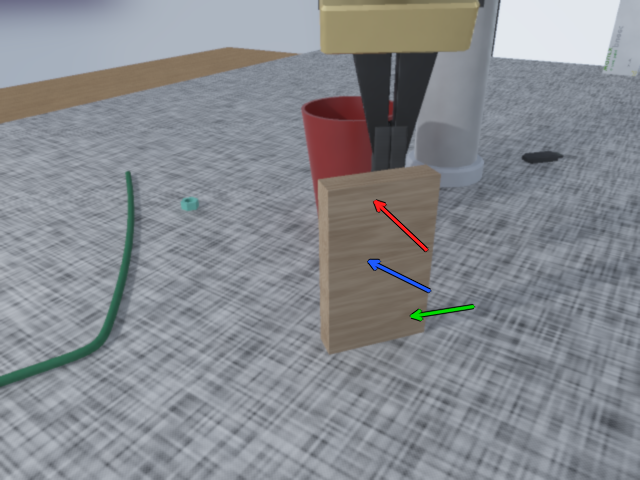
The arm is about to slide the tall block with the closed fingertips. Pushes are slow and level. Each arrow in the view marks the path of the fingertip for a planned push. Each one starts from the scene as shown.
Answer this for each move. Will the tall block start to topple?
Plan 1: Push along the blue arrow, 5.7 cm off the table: Yes
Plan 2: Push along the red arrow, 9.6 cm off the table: Yes
